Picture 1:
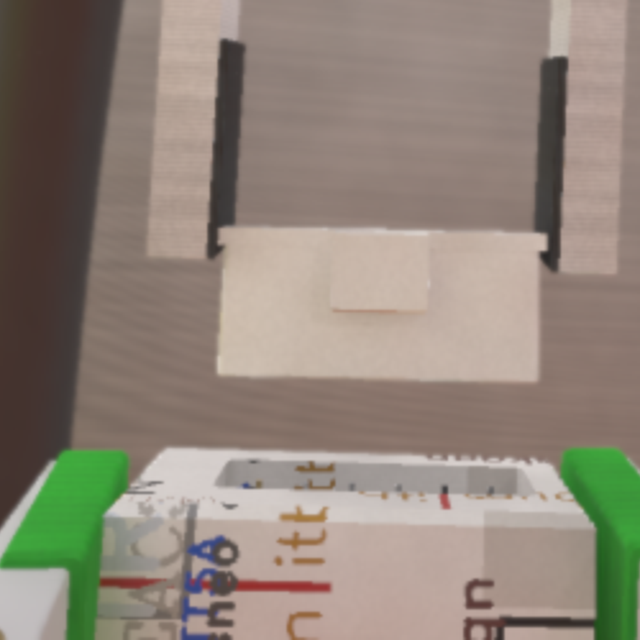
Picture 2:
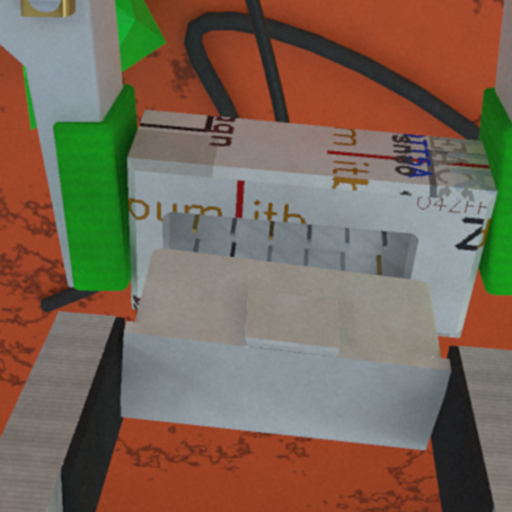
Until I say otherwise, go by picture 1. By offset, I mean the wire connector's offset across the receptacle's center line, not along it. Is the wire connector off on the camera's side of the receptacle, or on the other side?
the camera's side
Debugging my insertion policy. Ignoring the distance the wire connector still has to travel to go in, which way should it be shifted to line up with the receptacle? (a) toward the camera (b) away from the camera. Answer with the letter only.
b
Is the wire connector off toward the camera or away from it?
toward
